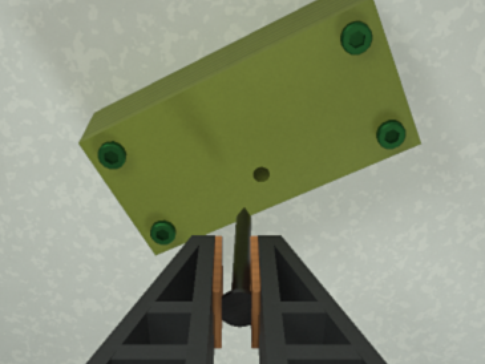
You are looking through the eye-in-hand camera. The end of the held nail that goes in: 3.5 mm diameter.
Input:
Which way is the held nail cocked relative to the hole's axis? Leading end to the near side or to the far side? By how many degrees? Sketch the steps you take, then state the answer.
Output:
If it were straight, the held nail would be seen about 30° from end-on
It's seen about 28° from end-on
Its rear end leans 30 - 28 = 2° to the near side, so its leading end points to the far side
So: 2° to the far side
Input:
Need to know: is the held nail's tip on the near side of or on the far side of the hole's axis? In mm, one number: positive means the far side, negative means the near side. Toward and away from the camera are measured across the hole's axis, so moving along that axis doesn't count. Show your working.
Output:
Leading end at (244, 208), hole at (261, 174)
Gap along the axis ≈ 6.4 mm
Pushed straight in, it lands at (244, 194)
Its miss has a component of 19.1 px to the far side
Scale that way ≈ 3.86 px/mm
Offset = 19.1 / 3.86 = 4.9 mm
So: 4.9
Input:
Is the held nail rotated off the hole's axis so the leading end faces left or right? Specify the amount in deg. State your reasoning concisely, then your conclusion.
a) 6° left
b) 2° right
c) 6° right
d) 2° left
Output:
Leading end at (244, 208)
30 mm back along its center line: (240, 284)
If it were straight, that would be at (246, 289)
The difference has a component of 4.9 px left
At about 5.41 px/mm, that's 4.9 / 5.41 = 0.9 mm
Its rear end leans asin(0.9 / 30) = 2° that way, so its leading end points right
So: b
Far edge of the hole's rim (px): (261, 182)
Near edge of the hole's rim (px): (261, 166)
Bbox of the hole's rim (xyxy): [252, 166, 269, 182]
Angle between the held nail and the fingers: 3°
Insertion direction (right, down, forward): [0.00, -0.59, 0.81]
